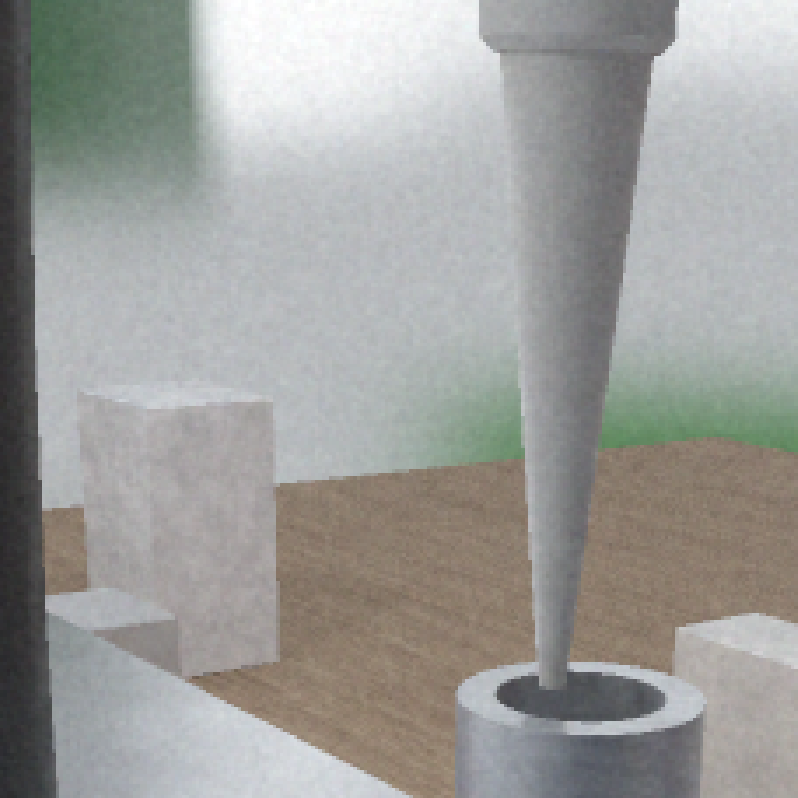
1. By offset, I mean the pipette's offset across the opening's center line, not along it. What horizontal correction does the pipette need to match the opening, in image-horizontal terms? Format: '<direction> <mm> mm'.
right 2.6 mm
